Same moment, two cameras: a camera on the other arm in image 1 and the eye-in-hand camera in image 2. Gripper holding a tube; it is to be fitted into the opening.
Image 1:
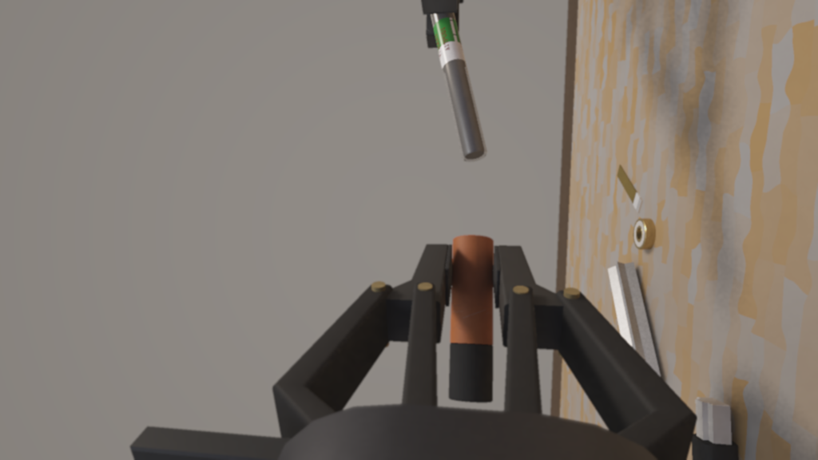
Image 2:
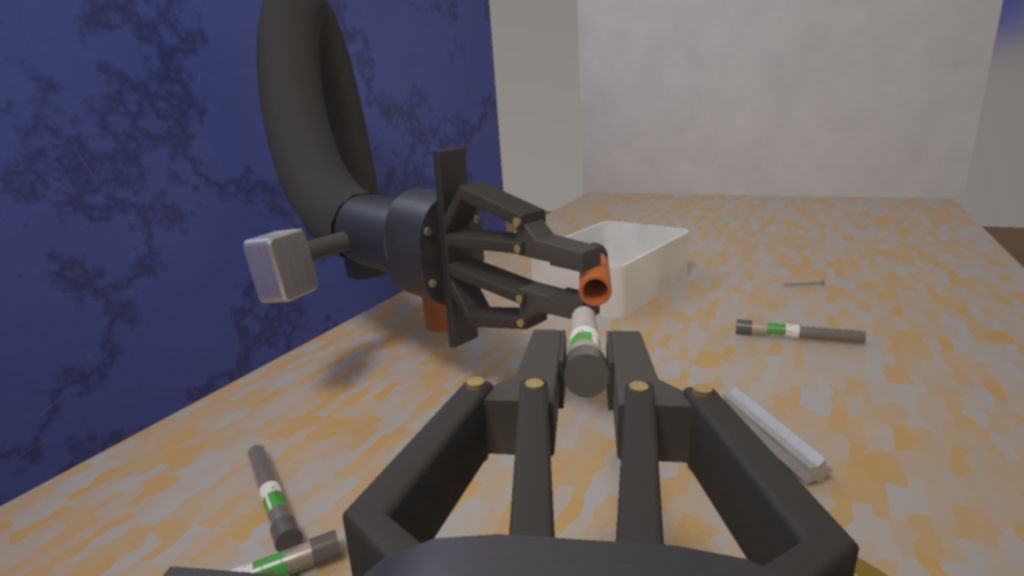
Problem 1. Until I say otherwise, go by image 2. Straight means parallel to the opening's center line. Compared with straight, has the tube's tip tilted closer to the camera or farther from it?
Farther from the camera.
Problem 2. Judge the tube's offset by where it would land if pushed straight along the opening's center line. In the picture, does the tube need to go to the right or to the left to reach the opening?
It needs to go to the right.
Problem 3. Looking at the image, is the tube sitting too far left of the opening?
Yes
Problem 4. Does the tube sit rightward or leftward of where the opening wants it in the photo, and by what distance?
Leftward, 5.6 mm
